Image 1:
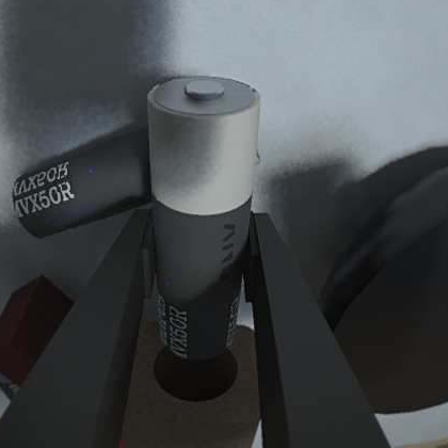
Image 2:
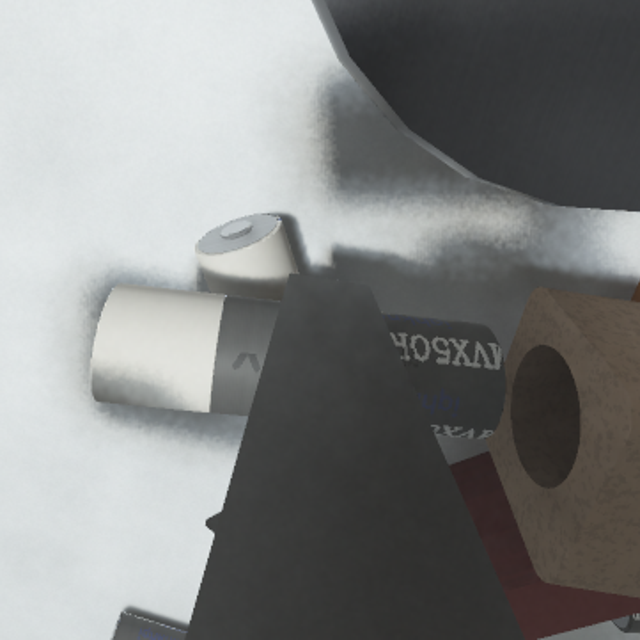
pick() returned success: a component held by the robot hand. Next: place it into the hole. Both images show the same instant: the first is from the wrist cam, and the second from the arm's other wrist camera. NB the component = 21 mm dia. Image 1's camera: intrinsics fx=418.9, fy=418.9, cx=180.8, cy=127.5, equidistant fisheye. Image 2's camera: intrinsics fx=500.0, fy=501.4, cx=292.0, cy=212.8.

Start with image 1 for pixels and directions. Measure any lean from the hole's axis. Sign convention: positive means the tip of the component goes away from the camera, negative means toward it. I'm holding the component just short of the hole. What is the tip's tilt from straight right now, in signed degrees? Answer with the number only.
4

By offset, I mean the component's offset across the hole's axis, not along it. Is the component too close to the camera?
No.

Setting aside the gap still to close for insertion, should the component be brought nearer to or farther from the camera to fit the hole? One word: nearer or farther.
nearer
